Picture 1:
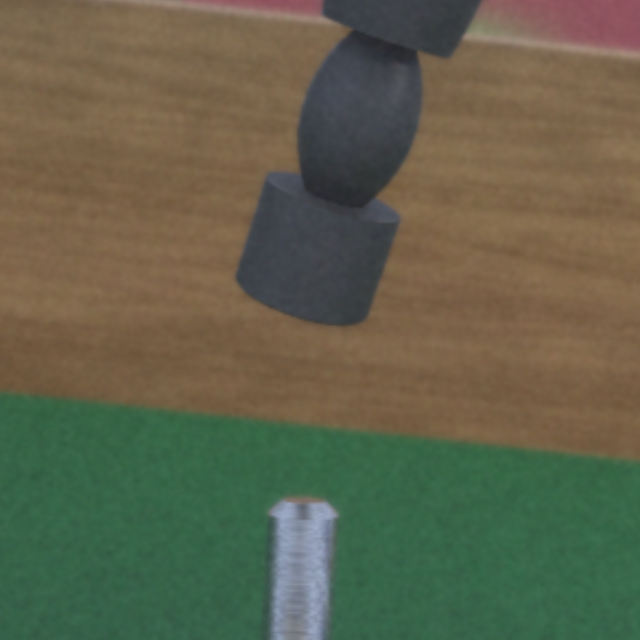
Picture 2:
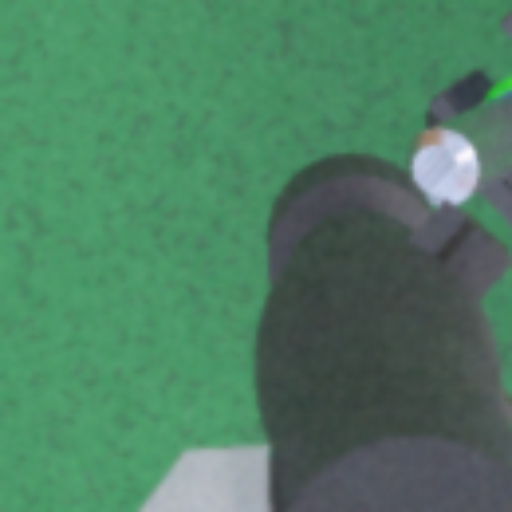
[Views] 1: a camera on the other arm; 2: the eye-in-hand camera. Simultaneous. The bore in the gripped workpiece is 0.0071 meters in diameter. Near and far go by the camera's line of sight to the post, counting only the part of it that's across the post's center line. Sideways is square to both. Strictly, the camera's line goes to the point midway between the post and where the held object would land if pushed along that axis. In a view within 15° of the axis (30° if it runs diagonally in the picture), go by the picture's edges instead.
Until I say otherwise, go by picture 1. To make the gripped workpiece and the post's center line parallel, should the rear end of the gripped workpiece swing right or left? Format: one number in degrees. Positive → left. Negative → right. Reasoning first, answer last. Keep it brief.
Leading end at [301, 297]
20 mm back along its center line: [367, 95]
If it were straight, that would be at [312, 89]
The difference has a component of 53.2 px right
At about 10.77 px/mm, that's 53.2 / 10.77 = 4.9 mm
Its rear end leans asin(4.9 / 20) = 14° that way, so its leading end points left
So: 14

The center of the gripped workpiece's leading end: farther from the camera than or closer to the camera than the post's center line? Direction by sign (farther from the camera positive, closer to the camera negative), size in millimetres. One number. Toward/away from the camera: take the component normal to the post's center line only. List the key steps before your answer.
Picture 1: leading end at [301, 297], post at [304, 500]
Picture 2: leading end at [351, 235], post at [435, 170]
Let g be the gap along the axis, d the offset away from picture 1's camera, and s the offset to the right in picture 1
s ≈ -1.3 mm
In picture 1 it looks 18.4 mm out along the axis: 0.99 g + 0.15 d = 18.4
In picture 2 it looks 1.4 mm across the axis (down is positive): -0.9 d - 0.43 s = 1.4
Solving: g = 18.7 mm, d = -0.9 mm
So: -0.9

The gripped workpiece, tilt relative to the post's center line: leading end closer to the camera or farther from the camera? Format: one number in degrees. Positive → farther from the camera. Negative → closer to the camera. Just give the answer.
20

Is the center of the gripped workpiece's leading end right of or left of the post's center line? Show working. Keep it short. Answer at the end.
Leading end at [301, 297], post at [304, 500]
Gap along the axis ≈ 18.7 mm
Pushed straight on, it lands at [289, 501]
Its miss has a component of 14.0 px left
Scale that way ≈ 10.86 px/mm
Offset = 14.0 / 10.86 = 1.3 mm
So: Left
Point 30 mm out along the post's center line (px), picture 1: [321, 180]
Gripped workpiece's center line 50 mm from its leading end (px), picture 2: [383, 407]
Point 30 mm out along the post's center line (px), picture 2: [292, 245]
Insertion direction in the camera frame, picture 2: [0.41, -0.23, 0.88]
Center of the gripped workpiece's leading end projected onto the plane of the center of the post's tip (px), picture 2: [435, 189]
